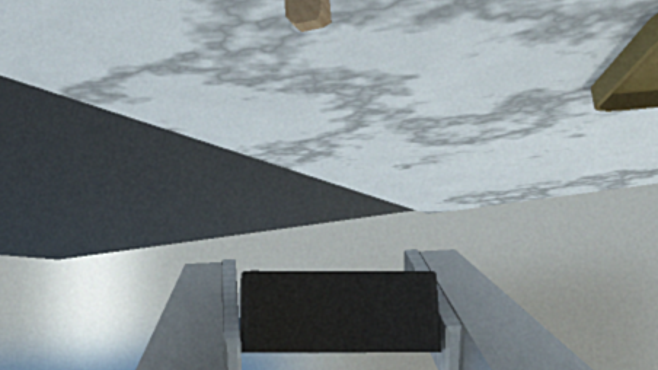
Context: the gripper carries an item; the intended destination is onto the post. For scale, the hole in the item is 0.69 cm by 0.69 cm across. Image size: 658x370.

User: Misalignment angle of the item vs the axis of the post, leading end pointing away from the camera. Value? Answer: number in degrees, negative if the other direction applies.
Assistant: 1
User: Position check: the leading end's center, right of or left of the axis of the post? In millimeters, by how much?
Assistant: Left, 0.1 mm
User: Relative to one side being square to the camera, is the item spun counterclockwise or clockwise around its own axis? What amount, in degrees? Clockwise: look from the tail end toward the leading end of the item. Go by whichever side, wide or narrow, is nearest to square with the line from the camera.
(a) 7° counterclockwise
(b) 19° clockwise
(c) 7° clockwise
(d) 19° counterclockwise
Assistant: c
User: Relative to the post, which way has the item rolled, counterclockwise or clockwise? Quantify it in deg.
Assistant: Clockwise, 23°
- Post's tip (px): x=309, y=25
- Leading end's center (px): x=328, y=279
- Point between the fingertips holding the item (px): x=320, y=277
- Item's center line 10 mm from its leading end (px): x=330, y=345
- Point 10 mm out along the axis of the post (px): x=313, y=80
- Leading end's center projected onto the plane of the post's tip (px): x=308, y=26
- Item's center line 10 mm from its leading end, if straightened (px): x=334, y=345
